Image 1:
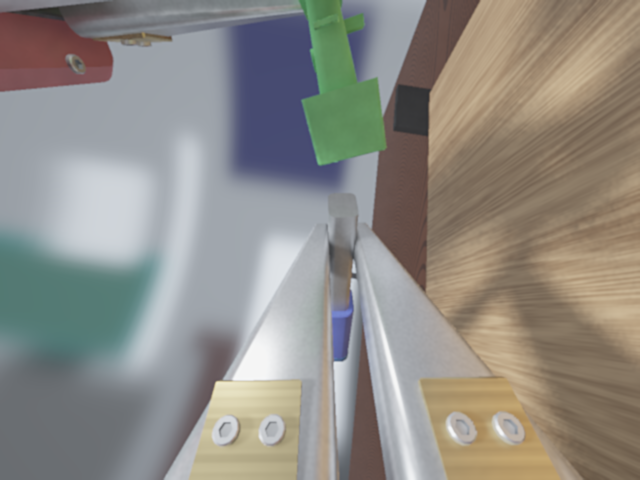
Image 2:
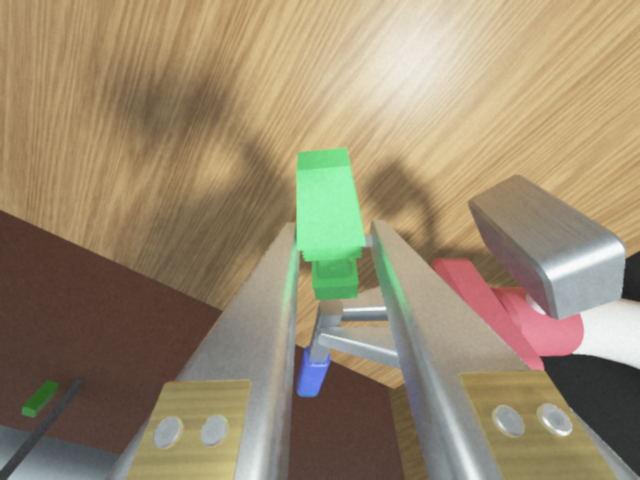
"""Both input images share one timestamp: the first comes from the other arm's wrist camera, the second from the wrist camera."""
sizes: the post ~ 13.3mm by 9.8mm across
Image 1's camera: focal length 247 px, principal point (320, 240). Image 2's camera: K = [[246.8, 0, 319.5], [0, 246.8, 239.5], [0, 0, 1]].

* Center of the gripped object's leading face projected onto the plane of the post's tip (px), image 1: (347, 202)
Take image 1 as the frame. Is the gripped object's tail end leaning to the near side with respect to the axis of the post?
No
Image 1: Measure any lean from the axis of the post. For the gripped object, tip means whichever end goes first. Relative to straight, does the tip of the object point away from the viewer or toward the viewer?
toward
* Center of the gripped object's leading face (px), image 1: (350, 149)
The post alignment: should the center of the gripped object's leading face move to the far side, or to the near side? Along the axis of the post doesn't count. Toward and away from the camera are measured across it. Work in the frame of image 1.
Near side
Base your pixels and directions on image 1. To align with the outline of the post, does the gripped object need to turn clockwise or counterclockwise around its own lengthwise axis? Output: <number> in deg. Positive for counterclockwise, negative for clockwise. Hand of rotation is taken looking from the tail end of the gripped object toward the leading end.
2.1
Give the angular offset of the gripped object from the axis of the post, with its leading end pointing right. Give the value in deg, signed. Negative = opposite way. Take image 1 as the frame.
14.6
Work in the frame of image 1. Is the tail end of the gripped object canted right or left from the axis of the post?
Left
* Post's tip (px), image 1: (342, 204)
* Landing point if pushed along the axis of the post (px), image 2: (329, 304)
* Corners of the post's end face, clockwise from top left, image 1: (327, 193), (355, 192), (359, 216), (328, 217)
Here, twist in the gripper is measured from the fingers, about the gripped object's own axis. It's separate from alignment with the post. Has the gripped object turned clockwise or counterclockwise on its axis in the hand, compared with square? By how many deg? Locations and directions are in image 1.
Clockwise, 0.5°
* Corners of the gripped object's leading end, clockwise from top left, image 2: (315, 270), (354, 267), (357, 298), (315, 300)
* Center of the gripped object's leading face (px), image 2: (335, 283)
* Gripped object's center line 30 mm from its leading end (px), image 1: (324, 14)
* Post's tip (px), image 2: (331, 307)
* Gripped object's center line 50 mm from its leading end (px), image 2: (329, 222)
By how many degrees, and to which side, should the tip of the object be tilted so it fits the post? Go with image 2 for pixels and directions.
9.3° to the left
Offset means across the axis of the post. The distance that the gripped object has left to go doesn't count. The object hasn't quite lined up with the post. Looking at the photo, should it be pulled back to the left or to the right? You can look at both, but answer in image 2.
It should be pulled back to the right.
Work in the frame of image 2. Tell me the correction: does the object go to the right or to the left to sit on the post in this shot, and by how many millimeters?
To the right, 1 millimeter
